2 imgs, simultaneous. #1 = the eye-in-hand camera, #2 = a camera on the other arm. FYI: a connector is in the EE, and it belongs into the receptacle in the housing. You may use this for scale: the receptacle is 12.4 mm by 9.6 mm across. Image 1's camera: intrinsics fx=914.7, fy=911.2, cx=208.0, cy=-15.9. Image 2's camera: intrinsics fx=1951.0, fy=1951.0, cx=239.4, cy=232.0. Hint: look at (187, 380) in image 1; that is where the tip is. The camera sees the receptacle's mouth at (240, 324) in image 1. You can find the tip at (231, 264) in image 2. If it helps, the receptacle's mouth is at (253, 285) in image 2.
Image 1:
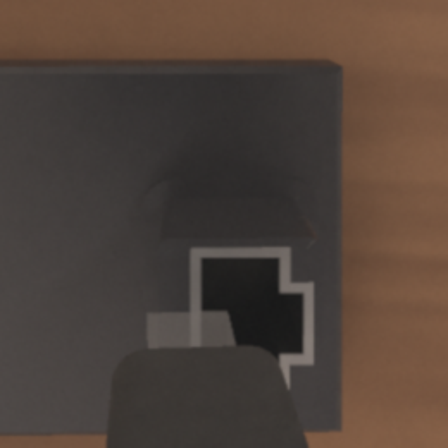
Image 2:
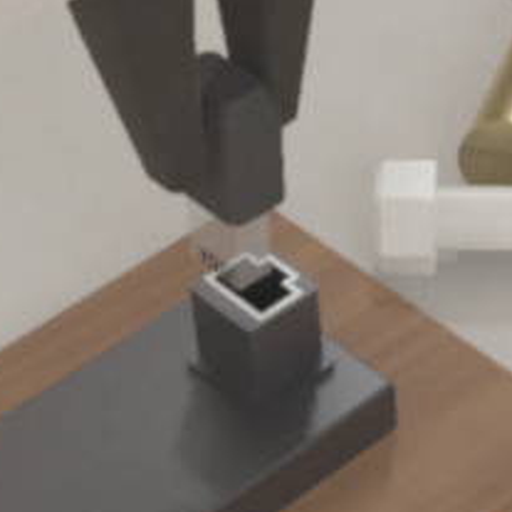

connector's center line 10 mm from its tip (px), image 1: (193, 441)
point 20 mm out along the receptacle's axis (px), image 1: (258, 429)
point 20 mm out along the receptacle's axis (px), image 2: (243, 191)
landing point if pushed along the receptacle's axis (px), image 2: (235, 304)
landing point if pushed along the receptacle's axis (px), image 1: (186, 339)
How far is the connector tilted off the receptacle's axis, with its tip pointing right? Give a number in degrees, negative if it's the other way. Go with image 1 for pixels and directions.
-2.1
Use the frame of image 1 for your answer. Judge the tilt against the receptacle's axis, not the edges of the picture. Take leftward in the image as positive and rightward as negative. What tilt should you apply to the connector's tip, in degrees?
-2.1°
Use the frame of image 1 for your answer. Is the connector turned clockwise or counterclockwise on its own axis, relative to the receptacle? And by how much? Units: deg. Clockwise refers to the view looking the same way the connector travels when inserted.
counterclockwise, 0.1 deg
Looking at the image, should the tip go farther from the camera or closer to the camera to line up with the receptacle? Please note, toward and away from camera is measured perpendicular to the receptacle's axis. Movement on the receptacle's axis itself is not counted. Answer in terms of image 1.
closer
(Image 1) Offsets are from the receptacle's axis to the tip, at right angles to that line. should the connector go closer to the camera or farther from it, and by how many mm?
closer to the camera, 0.9 mm
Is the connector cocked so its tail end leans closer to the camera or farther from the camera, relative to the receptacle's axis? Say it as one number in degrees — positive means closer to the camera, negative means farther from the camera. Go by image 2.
-1.3
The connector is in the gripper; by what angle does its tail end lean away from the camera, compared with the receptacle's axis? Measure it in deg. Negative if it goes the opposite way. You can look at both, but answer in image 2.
+1.3
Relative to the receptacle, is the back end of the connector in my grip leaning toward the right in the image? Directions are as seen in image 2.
Yes
